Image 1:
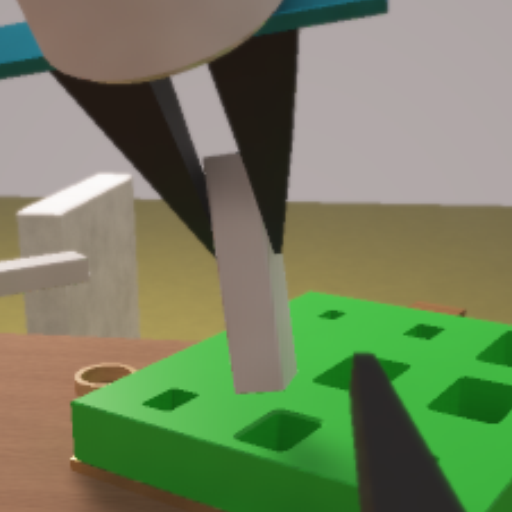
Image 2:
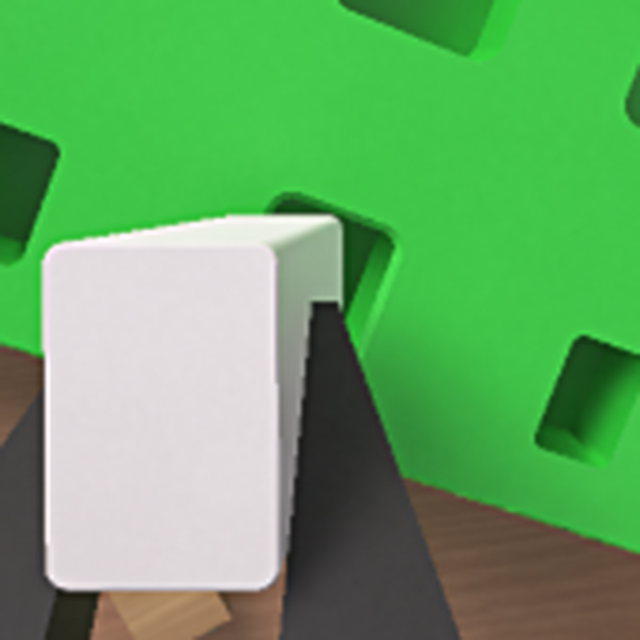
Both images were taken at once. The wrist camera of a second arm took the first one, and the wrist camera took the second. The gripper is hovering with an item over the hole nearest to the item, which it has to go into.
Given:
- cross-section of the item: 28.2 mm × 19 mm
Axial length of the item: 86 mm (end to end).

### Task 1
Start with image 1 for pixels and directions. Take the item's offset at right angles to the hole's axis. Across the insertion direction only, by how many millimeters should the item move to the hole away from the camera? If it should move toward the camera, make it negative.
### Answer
-3.6 mm

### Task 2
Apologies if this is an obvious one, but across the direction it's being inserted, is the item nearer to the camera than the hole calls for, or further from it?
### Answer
further

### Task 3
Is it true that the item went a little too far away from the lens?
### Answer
Yes

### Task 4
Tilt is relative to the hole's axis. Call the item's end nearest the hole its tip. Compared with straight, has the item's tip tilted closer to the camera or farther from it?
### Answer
Closer to the camera.

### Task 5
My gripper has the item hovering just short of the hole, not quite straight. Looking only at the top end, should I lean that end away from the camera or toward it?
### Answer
Toward the camera.

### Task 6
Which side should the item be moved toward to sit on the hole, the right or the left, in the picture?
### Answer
right

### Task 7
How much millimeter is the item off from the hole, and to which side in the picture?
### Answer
4.9 mm to the left

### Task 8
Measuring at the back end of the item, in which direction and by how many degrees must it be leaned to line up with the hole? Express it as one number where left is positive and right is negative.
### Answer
-7.2°

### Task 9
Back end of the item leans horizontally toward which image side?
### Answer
Left
